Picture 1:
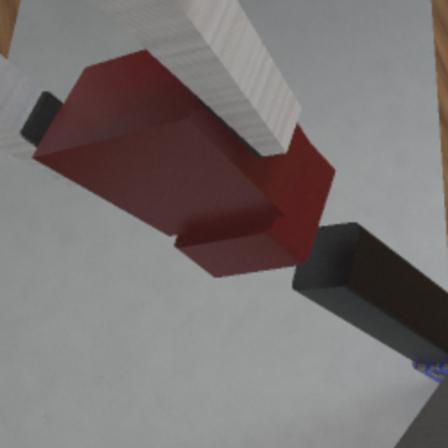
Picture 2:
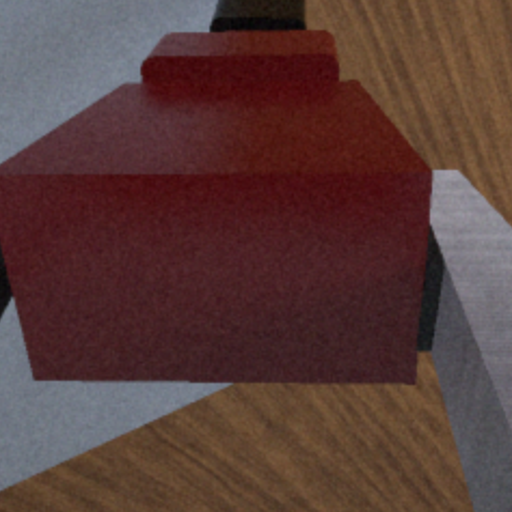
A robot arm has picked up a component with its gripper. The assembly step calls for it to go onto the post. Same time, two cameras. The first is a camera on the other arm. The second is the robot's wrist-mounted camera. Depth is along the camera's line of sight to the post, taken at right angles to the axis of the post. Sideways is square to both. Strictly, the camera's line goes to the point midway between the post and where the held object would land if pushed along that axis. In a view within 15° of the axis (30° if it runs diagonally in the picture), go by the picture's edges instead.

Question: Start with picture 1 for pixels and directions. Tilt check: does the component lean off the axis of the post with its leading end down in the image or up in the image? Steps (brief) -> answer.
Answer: Leading end at [275, 222]
30 mm back along its center line: [193, 146]
If it were straight, that would be at [187, 162]
The difference has a component of 16.4 px up in the image
At about 4.61 px/mm, that's 16.4 / 4.61 = 3.6 mm
Its rear end leans asin(3.6 / 30) = 7° that way, so its leading end points down in the image
Final answer: down
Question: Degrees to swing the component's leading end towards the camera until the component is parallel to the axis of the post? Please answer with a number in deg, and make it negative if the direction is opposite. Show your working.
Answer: Leading end at [275, 222]
30 mm back along its center line: [193, 146]
If it were straight, that would be at [187, 162]
The difference has a component of 6.5 px farther from the camera
At about 2.68 px/mm, that's 6.5 / 2.68 = 2.4 mm
Its rear end leans asin(2.4 / 30) = 5° that way, so its leading end points closer to the camera
Final answer: -5
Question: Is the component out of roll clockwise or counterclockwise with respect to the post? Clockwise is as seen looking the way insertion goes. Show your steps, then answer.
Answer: Across its leading end, its midline runs from [257, 272] to [291, 176]
Matched to the post, that would run from [256, 272] to [293, 176]
So it's rolled about 2° counterclockwise
Final answer: counterclockwise
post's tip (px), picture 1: [325, 256]
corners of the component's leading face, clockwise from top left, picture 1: [247, 185], [338, 166], [307, 265], [210, 279]
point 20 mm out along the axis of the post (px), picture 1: [277, 223]
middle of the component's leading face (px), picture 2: [250, 113]
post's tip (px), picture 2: [258, 61]
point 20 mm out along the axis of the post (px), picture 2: [251, 111]
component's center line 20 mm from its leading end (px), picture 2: [239, 164]
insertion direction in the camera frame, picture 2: [0.03, -0.54, 0.84]
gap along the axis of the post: 20.6 mm
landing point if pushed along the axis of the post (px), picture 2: [257, 61]
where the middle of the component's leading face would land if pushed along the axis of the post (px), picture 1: [324, 256]
